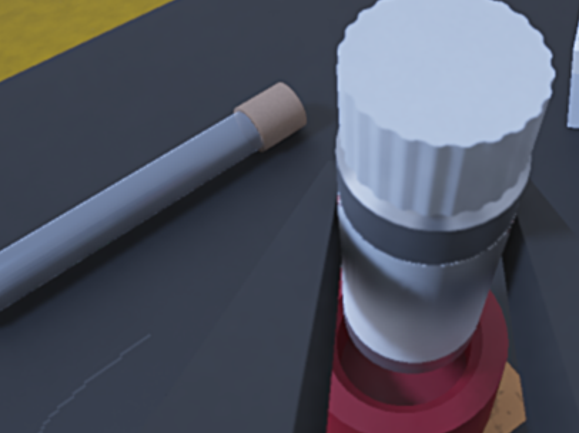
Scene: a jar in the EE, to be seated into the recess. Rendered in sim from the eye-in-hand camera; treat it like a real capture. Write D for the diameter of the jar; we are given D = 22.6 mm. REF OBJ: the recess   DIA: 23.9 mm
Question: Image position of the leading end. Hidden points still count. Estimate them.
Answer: (410, 314)

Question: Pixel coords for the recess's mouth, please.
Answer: (404, 335)

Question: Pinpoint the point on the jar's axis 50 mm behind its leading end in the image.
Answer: (435, 133)

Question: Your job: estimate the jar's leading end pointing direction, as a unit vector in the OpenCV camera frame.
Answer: [-0.05, 0.54, 0.84]

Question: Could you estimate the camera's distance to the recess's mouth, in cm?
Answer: 12.4 cm

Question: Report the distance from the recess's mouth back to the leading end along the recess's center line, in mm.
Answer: 3 mm

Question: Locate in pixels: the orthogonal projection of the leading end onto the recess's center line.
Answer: (404, 326)

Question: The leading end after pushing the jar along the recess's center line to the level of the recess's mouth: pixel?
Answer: (410, 323)

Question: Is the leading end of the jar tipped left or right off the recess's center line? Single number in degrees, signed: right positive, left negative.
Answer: -3

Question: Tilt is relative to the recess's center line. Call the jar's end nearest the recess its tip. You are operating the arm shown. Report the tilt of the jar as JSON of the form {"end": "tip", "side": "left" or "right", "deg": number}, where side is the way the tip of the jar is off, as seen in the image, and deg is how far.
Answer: {"end": "tip", "side": "left", "deg": 3}

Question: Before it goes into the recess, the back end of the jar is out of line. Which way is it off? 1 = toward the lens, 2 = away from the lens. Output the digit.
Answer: 1

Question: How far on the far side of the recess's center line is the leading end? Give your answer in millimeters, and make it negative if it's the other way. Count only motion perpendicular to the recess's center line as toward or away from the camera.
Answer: 2

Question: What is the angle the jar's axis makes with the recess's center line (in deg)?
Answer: 4 deg
